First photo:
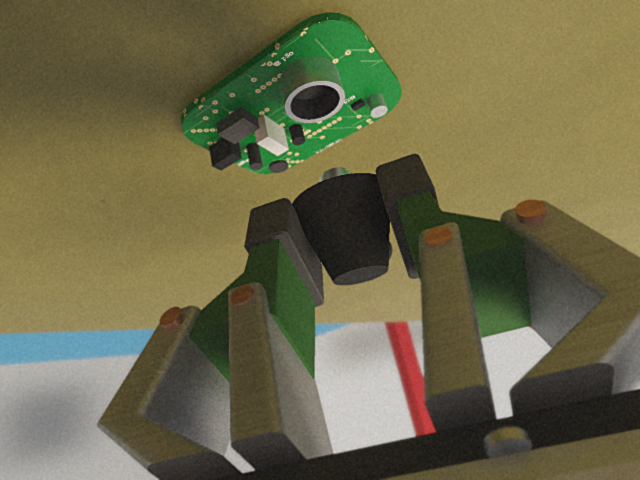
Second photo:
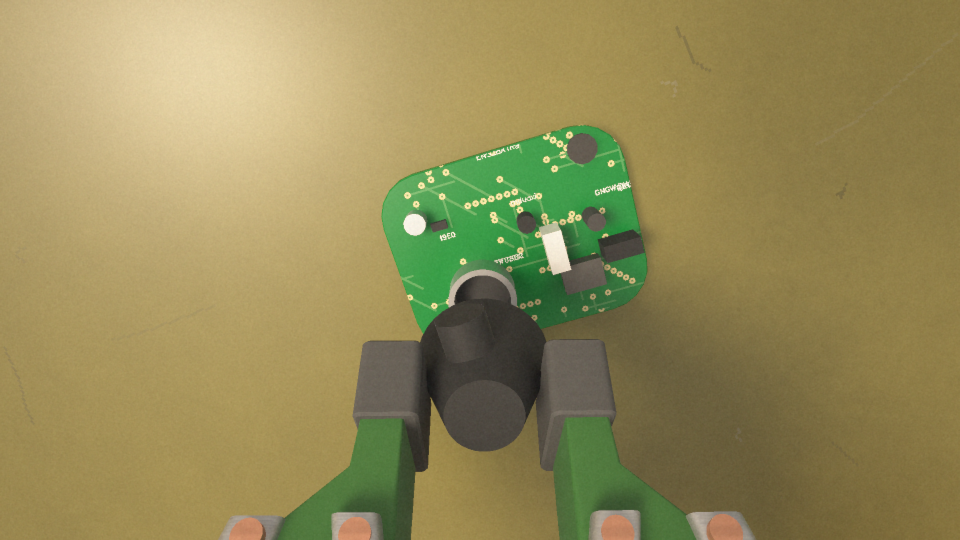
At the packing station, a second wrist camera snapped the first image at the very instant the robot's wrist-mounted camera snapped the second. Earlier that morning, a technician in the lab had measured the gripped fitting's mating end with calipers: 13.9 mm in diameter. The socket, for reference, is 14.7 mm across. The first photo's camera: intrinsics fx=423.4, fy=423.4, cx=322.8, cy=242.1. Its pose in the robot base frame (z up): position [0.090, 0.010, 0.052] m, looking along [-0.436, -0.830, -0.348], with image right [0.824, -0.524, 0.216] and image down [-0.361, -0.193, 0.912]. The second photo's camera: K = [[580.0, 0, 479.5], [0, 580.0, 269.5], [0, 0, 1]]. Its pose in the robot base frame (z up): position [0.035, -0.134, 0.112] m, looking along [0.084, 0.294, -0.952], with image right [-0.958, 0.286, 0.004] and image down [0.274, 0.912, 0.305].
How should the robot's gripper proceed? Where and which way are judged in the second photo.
It's lined up and straight, so slide it straight in.
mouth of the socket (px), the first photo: (315,103)
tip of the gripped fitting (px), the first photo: (334,175)
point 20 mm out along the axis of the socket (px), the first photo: (330,161)
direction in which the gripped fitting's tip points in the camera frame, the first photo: [-0.21, -0.91, 0.35]
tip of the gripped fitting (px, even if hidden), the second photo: (482,343)
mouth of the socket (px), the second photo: (482,302)
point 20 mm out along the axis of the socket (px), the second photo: (483,334)
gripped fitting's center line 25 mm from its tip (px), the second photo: (484,404)
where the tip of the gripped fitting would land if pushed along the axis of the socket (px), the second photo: (482,303)
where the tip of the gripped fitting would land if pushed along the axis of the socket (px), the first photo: (315,102)
